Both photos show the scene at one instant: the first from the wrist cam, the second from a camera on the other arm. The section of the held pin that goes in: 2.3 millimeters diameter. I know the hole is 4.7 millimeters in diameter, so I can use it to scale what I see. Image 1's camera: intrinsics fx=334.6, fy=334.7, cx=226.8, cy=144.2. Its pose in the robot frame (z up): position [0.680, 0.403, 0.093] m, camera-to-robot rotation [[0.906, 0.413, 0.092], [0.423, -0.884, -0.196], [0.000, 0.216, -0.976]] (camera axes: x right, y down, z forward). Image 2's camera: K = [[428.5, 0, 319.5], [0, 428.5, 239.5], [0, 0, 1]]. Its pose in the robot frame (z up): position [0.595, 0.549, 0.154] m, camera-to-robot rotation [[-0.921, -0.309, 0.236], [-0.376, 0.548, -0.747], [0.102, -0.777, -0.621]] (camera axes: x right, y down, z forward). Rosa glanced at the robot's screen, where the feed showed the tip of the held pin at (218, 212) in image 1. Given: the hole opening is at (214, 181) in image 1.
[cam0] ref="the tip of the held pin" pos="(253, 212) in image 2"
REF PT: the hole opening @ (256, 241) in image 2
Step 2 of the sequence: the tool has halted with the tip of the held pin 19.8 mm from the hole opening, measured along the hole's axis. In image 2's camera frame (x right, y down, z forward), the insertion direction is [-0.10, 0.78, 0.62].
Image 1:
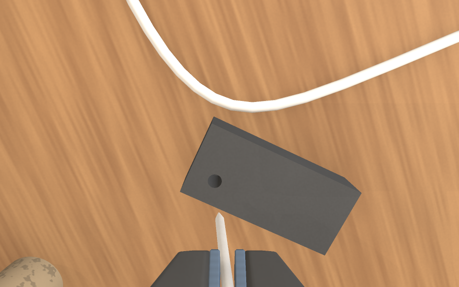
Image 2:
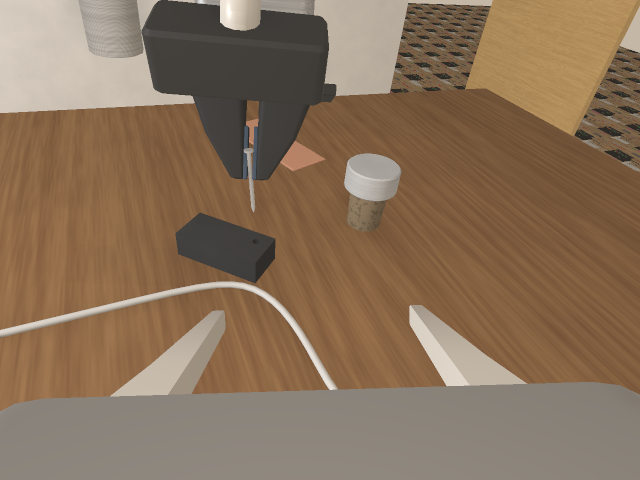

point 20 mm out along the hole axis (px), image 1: (212, 204)
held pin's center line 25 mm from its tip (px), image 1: (226, 274)
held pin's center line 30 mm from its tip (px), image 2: (249, 164)
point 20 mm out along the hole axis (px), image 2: (256, 214)
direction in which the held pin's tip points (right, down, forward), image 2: [-0.01, 0.83, 0.56]
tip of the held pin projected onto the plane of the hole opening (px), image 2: (253, 238)
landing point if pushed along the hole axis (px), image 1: (220, 188)
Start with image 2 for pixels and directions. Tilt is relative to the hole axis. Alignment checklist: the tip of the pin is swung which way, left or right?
right
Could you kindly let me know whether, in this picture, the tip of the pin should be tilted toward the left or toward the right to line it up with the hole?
The tip should be tilted toward the left.
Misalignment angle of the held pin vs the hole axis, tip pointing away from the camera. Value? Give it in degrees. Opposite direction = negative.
-5.4
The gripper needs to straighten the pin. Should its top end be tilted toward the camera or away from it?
toward
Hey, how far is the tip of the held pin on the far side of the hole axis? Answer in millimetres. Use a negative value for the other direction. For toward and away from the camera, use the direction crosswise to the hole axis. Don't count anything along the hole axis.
2
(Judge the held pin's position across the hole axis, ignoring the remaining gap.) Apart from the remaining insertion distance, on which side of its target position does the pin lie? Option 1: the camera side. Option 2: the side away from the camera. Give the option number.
2
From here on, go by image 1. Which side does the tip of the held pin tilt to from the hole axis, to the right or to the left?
left
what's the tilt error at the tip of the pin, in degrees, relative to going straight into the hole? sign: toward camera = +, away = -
+4.7°
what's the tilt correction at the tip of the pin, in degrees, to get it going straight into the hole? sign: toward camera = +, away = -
-4.7°
